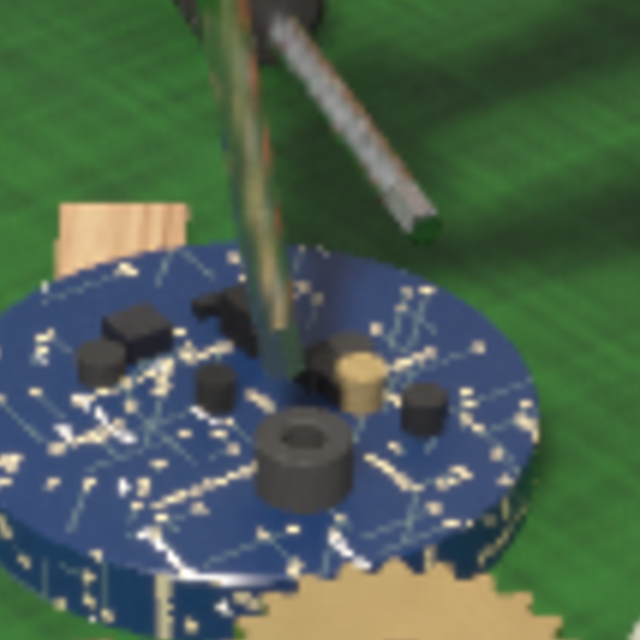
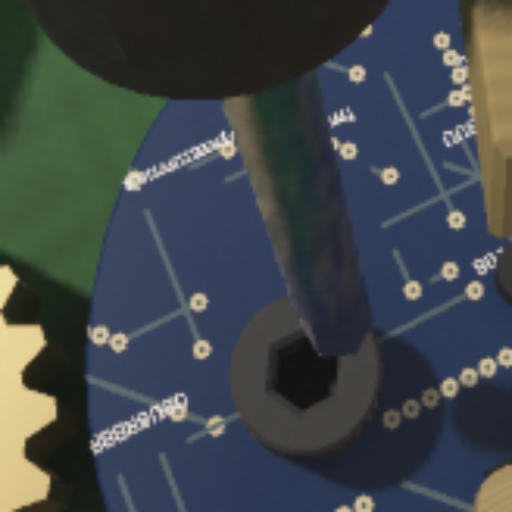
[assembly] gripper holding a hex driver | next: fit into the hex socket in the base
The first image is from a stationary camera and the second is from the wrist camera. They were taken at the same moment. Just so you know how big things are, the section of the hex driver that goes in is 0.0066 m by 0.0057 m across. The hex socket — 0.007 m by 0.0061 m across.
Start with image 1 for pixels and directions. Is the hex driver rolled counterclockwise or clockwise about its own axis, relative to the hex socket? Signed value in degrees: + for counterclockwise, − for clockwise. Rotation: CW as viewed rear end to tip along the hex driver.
-22
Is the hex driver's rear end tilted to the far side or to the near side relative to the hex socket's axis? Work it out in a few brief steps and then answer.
If it were straight, the hex driver would be seen about 56° from end-on
It's seen about 50° from end-on
Its rear end leans 56 - 50 = 6° to the near side, so its tip points to the far side
=> near side
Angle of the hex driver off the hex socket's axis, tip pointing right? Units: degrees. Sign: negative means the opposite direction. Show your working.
Tip at (283, 369)
50 mm back along its center line: (235, 85)
If it were straight, that would be at (289, 59)
The difference has a component of 52.6 px left
At about 7.38 px/mm, that's 52.6 / 7.38 = 7.1 mm
Its rear end leans asin(7.1 / 50) = 8° that way, so its tip points right
=> 8
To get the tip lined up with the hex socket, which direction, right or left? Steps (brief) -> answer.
Tip at (283, 369), hex socket at (304, 433)
Gap along the axis ≈ 9.4 mm
Pushed straight in, it lands at (281, 423)
Its miss has a component of 22.6 px left
Scale that way ≈ 6.84 px/mm
Offset = 22.6 / 6.84 = 3.3 mm
=> right
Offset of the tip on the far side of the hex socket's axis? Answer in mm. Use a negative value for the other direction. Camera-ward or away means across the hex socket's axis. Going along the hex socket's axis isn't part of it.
2.6
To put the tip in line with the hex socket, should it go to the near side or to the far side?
near side
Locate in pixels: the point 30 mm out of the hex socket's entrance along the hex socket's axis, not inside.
(308, 256)
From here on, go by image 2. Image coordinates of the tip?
(338, 324)
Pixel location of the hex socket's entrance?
(306, 370)
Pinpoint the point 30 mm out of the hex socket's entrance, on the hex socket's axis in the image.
(298, 325)
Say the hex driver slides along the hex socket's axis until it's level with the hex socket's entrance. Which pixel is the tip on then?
(338, 339)
